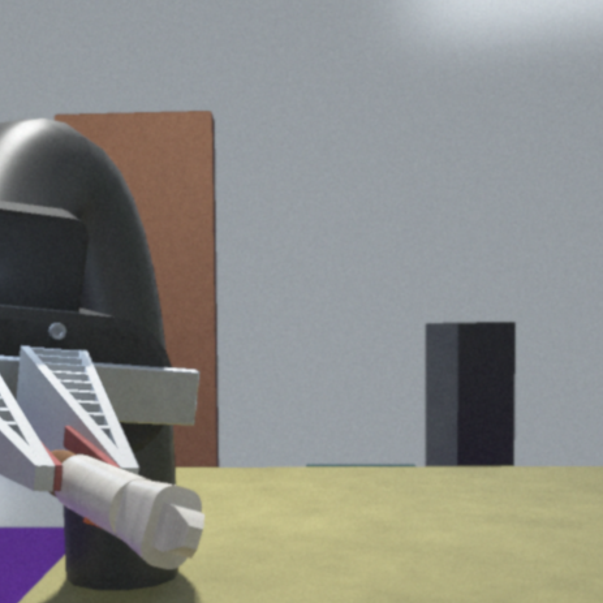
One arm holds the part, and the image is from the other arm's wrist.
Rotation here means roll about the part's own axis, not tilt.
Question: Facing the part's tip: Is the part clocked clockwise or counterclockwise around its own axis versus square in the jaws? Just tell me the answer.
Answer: clockwise

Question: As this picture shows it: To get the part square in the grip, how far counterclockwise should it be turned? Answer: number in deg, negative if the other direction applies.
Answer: 14

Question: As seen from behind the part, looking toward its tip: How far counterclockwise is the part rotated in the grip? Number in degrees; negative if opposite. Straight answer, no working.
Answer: 14

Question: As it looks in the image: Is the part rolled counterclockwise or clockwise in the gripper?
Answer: clockwise
